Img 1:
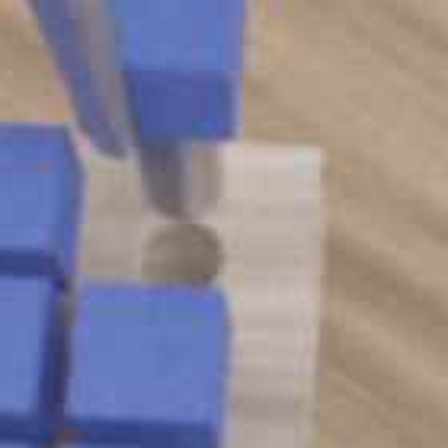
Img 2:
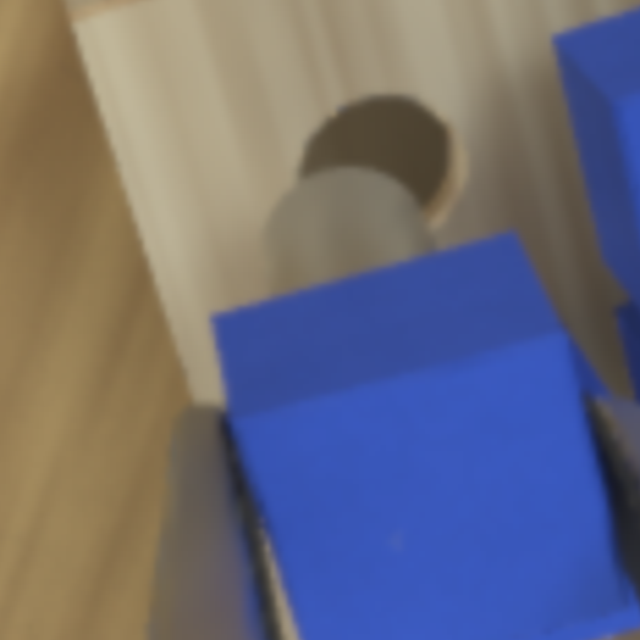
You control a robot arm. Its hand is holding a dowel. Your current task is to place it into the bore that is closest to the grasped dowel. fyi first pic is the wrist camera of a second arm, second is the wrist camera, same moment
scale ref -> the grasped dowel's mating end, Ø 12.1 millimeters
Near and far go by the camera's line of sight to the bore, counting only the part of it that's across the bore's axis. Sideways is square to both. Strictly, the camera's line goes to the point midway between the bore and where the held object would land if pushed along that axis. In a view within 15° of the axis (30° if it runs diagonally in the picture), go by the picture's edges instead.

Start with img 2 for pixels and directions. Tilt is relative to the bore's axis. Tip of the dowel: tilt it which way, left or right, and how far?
4° to the left

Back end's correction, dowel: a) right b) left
a

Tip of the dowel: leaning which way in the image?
Right

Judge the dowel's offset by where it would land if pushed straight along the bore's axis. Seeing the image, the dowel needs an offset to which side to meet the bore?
The right

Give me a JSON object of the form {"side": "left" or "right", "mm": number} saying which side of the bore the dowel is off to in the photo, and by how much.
{"side": "left", "mm": 5}
